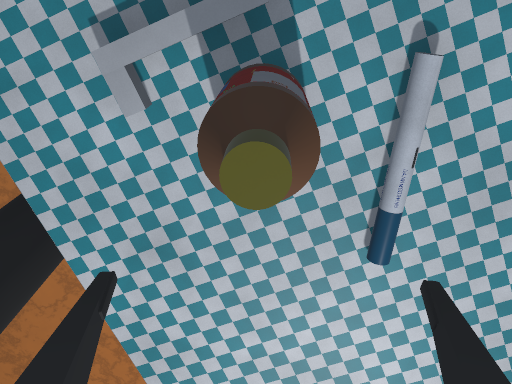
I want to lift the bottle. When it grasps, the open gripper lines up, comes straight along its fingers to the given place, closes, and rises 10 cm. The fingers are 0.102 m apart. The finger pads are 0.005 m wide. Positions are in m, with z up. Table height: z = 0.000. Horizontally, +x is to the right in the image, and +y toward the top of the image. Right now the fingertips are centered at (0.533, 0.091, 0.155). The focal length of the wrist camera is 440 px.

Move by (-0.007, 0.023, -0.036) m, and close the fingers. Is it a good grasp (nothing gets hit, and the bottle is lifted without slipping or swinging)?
Yes.

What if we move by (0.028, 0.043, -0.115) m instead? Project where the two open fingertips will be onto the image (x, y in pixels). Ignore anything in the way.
(228, 90) and (419, 93)

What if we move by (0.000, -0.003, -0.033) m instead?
(143, 237) and (395, 243)

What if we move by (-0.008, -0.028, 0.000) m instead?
(105, 339) and (388, 348)

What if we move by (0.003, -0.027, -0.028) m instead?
(152, 293) and (397, 300)

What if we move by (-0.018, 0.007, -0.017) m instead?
(82, 231) and (359, 238)
